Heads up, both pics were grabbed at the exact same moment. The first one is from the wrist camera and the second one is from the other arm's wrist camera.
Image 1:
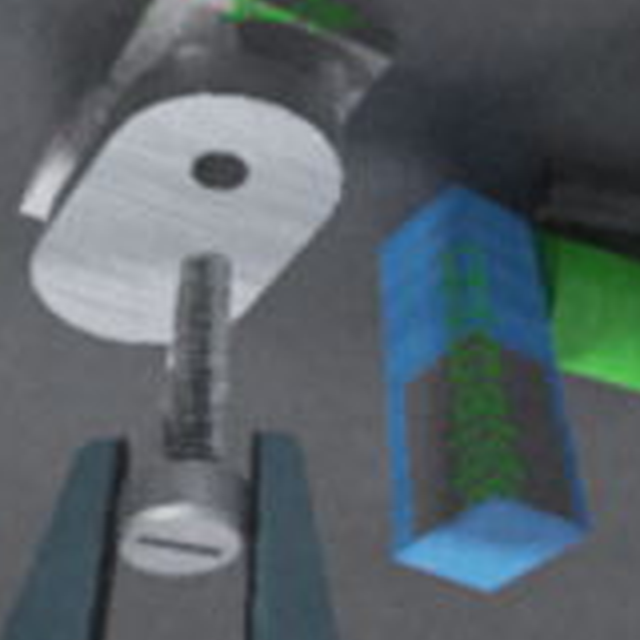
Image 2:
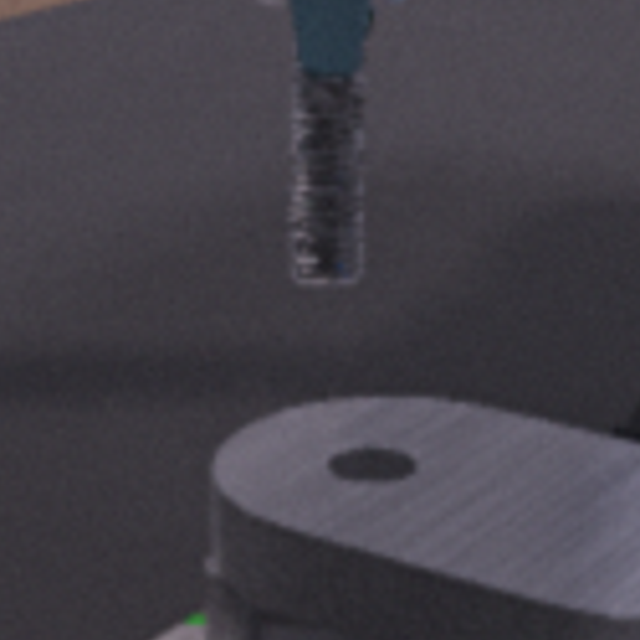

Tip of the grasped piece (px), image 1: (206, 266)
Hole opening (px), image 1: (220, 171)
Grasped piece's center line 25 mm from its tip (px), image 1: (182, 523)
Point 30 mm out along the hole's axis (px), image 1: (188, 415)
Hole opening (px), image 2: (372, 465)
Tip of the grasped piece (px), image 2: (326, 276)
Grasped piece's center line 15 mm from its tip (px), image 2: (328, 93)
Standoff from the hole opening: 16.2 mm
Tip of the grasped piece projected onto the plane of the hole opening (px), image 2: (325, 462)
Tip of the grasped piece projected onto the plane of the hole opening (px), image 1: (221, 149)
